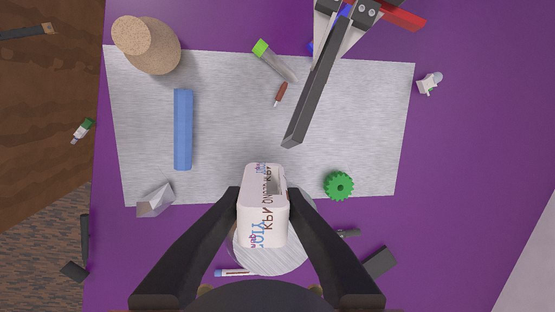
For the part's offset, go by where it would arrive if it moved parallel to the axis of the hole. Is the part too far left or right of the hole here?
right

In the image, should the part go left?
Yes

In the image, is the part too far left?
No

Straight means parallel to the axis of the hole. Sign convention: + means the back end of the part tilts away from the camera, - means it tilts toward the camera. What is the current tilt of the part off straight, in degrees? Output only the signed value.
+25

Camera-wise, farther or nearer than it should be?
Farther

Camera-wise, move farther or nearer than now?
Nearer

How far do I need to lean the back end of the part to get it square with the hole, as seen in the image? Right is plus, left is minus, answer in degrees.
-18°

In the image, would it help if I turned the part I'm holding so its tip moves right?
Yes
